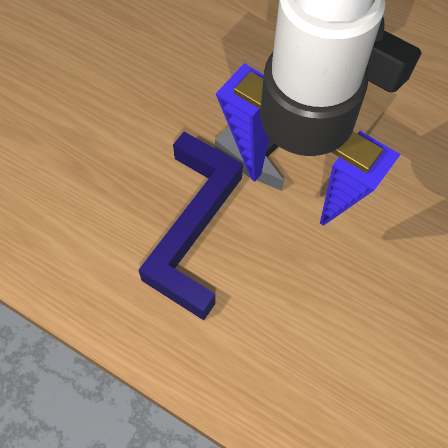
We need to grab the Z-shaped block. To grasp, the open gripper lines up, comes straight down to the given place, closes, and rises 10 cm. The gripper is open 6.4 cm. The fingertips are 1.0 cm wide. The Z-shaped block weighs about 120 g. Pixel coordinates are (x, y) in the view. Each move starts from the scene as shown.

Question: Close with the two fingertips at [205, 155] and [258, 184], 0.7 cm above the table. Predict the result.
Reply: A finger hits the Z-shaped block on the way in.

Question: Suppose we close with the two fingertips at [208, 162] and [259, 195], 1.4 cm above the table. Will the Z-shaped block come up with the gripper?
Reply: No.

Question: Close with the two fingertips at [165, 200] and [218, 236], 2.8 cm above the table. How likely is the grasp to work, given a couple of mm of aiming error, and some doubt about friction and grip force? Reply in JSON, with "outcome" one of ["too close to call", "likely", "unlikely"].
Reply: {"outcome": "too close to call"}
